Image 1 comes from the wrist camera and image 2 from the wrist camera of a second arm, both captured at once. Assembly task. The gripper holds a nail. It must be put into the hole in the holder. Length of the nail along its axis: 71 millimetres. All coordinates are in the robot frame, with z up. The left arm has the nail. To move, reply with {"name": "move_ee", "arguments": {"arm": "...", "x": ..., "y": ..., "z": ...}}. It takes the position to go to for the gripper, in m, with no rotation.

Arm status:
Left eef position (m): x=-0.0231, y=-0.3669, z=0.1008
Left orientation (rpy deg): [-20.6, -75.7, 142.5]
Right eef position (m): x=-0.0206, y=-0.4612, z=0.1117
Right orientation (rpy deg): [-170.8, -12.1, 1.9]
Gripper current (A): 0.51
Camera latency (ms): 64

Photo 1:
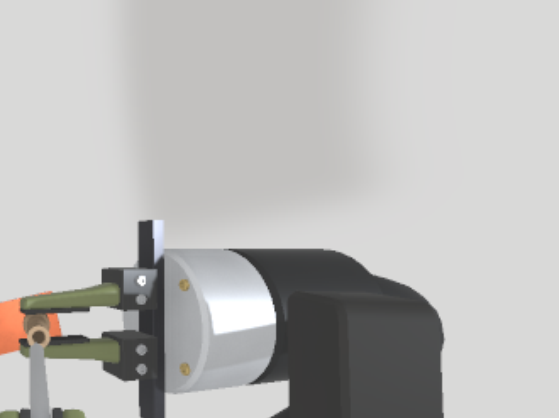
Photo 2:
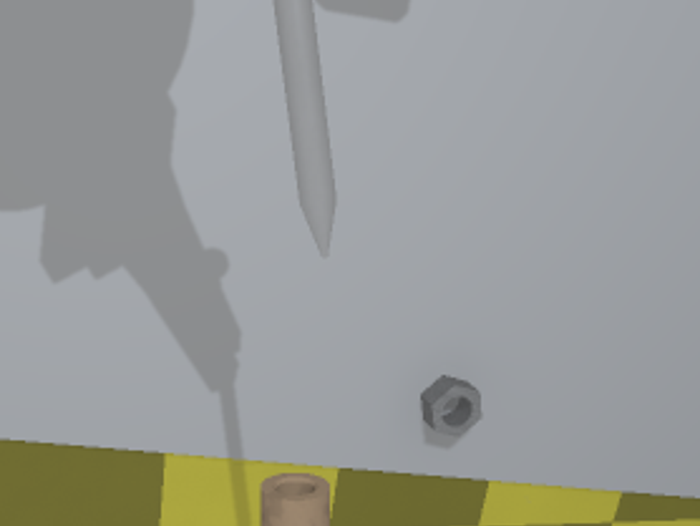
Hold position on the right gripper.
{"name": "move_ee", "arguments": {"arm": "right", "x": -0.0206, "y": -0.4612, "z": 0.1117}}
